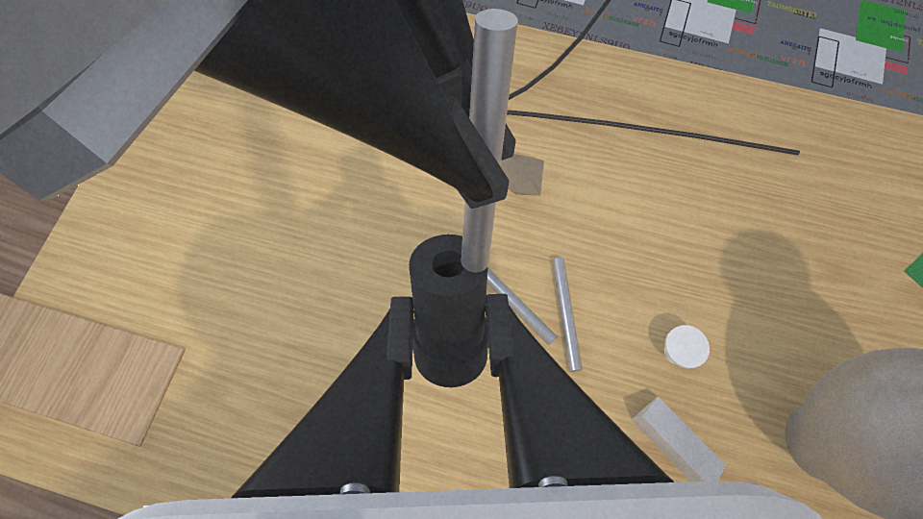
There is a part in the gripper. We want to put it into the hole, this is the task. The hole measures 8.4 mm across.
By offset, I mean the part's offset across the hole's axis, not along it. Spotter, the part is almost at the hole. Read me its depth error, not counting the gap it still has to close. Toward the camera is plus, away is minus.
+1.1 mm
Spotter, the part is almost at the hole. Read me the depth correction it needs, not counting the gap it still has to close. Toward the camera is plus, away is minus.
-1.1 mm
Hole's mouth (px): [448, 263]
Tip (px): [475, 261]
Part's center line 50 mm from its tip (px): [491, 80]
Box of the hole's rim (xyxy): [431, 250, 465, 277]
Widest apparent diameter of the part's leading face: 28 px
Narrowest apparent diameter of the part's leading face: 22 px
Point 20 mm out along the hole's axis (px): [447, 206]
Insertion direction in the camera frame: [0.00, 0.63, 0.77]
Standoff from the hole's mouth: 2.4 mm
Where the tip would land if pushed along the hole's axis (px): [474, 267]
